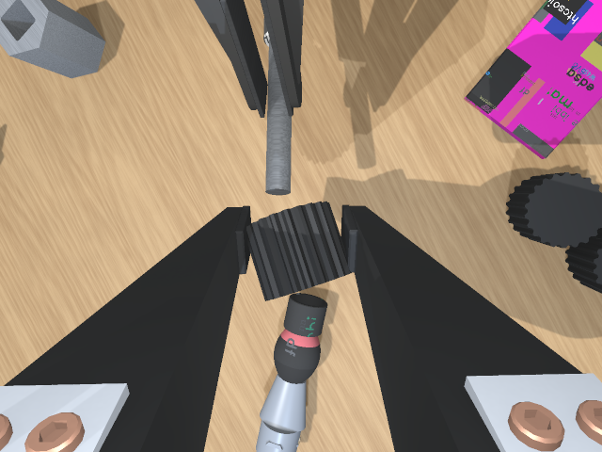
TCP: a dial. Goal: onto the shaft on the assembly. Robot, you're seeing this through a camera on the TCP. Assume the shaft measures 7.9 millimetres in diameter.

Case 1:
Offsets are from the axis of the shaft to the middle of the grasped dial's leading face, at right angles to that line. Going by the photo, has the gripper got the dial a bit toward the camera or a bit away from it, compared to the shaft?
A bit away from the camera, 3.5 mm.
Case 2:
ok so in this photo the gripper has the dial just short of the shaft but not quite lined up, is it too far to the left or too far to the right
too far to the right
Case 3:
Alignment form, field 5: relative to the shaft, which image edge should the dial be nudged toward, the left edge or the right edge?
Left edge
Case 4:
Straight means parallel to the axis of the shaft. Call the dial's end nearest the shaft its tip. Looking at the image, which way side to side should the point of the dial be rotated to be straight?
Right
